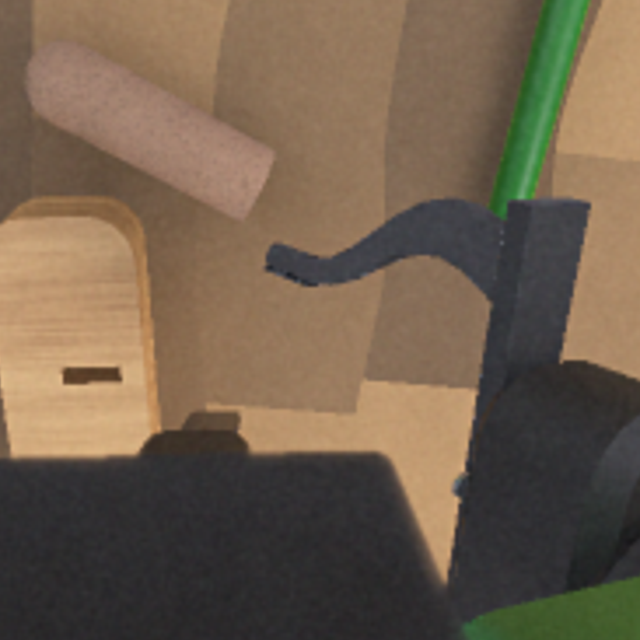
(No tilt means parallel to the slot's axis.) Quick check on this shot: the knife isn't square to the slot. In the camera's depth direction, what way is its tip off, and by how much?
Away from the camera, 10°
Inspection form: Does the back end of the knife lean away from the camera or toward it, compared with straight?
The back end leans 10° toward the camera.
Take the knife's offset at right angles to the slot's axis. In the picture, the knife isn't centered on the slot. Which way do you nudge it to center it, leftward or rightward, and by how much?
Leftward, 31.8 mm
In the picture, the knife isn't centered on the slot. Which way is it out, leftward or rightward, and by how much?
Rightward, 31.8 mm
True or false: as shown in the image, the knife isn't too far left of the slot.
True
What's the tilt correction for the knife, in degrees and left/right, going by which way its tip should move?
6° left
